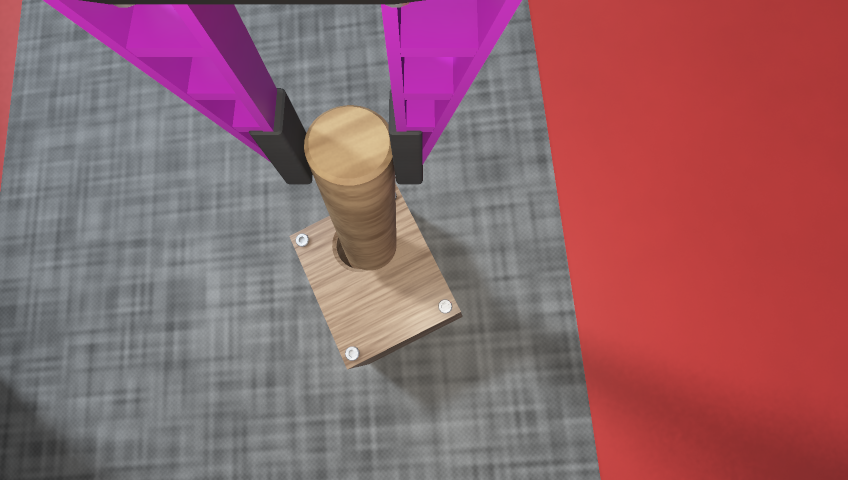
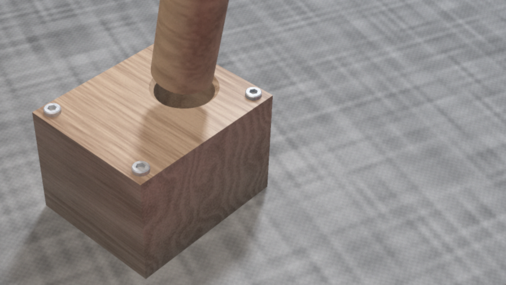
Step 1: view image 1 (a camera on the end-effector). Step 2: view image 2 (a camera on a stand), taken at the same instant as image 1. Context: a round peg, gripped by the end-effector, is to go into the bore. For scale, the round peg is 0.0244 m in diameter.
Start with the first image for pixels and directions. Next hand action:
Swing the round peg's rear end 8.4° left and 5.4° toward the bottom of the picture, pivoting on its tip. Shift the round peg 7.9 mm left and 3.6 mm toward the top of the picture. Then slide it straight in.
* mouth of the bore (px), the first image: (360, 243)
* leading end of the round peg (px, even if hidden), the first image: (370, 245)
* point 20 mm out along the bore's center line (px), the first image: (349, 235)
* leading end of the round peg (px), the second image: (181, 74)
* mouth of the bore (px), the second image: (184, 86)
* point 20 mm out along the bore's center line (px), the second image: (183, 45)
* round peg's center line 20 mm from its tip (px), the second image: (188, 35)
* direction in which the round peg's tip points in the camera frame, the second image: [-0.18, 0.69, 0.71]
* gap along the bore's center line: 12.1 mm
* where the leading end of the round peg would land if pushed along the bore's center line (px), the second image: (182, 99)
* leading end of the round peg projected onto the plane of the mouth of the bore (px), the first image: (375, 250)

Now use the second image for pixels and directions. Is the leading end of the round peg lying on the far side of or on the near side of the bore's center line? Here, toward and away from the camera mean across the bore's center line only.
near side

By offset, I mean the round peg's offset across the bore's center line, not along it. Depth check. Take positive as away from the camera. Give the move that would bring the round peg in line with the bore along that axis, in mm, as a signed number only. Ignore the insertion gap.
+8.6
